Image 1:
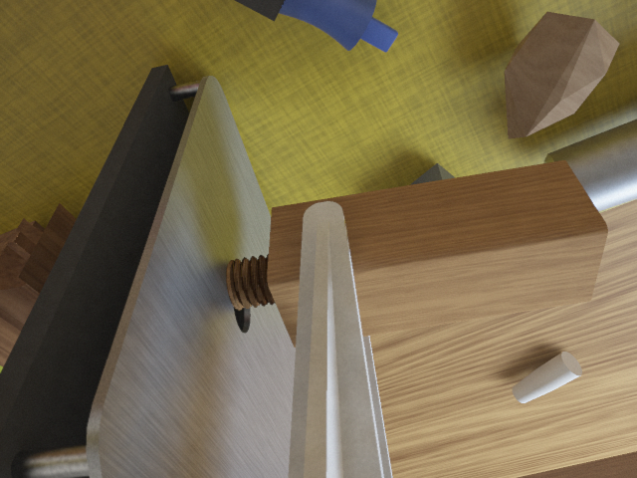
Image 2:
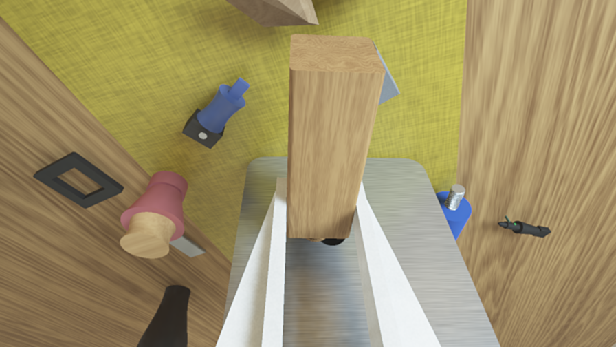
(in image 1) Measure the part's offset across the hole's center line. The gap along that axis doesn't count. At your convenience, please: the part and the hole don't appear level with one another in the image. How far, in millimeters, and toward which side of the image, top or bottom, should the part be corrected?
Toward the bottom, 7 mm

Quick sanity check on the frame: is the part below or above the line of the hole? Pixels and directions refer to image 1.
Above

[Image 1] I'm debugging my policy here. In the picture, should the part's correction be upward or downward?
Downward

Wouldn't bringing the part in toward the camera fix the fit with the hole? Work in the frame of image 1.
No
